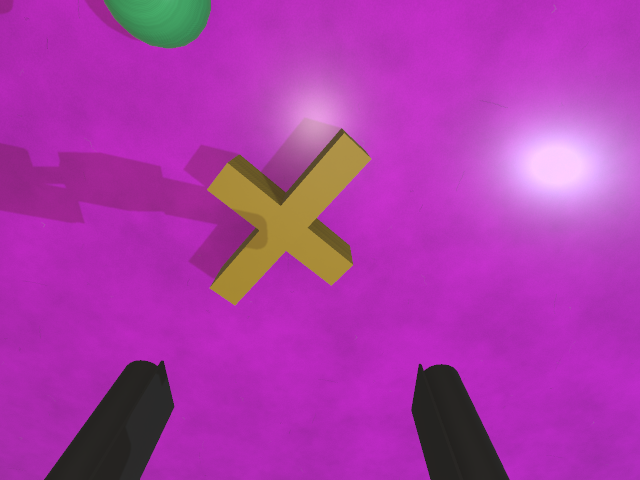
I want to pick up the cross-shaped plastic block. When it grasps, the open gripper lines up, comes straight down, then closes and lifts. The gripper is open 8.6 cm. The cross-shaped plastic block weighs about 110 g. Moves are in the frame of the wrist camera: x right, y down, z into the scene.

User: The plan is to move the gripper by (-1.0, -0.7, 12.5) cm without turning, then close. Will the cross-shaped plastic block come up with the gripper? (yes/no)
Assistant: no

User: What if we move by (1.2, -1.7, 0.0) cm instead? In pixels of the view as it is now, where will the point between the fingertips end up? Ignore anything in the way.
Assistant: (327, 338)

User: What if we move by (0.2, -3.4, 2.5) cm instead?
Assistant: (302, 281)

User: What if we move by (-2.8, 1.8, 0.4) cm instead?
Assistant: (214, 432)
